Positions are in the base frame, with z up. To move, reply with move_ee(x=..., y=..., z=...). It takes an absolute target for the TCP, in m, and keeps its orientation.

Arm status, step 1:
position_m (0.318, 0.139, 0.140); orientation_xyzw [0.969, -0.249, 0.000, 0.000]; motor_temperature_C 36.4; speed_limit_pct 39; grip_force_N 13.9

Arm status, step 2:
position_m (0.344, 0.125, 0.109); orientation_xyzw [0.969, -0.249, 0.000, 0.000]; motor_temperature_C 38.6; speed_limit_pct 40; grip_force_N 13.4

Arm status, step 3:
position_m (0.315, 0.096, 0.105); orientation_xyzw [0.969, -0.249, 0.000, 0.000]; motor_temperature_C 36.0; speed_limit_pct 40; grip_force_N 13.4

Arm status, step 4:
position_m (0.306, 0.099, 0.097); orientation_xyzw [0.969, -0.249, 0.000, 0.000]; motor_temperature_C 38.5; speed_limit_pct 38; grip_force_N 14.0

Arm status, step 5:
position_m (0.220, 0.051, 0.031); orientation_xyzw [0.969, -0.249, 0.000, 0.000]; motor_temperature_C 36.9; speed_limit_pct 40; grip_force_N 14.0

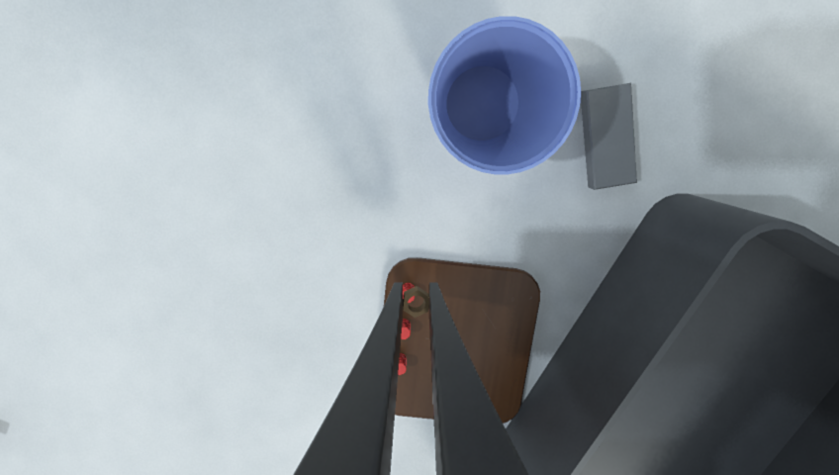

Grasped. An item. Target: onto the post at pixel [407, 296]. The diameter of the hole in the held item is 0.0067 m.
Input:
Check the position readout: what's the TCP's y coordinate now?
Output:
0.051 m
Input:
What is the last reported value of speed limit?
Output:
40%
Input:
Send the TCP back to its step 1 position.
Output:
move_ee(x=0.318, y=0.139, z=0.140)
